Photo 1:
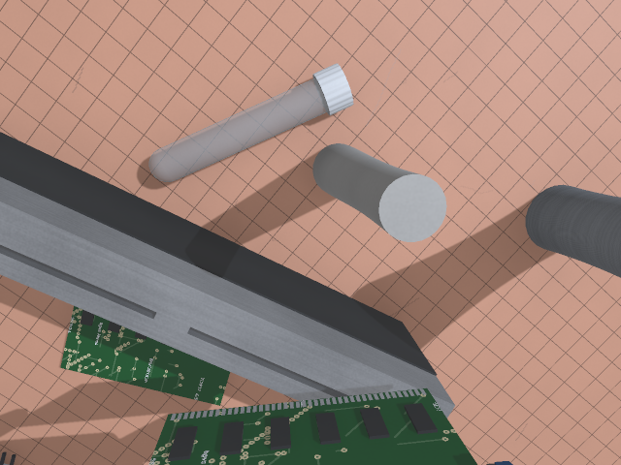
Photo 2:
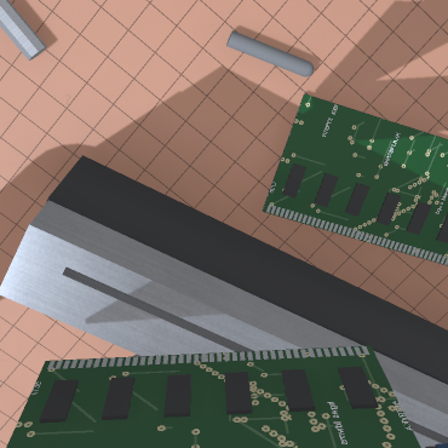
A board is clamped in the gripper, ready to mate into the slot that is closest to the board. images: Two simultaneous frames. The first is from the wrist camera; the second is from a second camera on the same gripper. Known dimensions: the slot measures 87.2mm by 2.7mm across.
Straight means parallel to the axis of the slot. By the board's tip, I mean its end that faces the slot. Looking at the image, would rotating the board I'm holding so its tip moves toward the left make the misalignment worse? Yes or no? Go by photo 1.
Yes
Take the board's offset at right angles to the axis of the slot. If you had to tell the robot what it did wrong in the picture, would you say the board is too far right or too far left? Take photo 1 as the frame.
I'd say it's too far left.
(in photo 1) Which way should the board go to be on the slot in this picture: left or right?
right
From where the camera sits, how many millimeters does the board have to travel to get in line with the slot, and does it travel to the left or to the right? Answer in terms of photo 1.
0.8 mm, to the right
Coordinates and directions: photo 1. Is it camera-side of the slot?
No.
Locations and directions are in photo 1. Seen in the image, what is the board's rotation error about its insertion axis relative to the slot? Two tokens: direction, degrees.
anticlockwise 30
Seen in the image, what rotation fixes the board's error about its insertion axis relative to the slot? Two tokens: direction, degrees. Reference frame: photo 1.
clockwise 30
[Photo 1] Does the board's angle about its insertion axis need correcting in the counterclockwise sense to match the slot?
No.
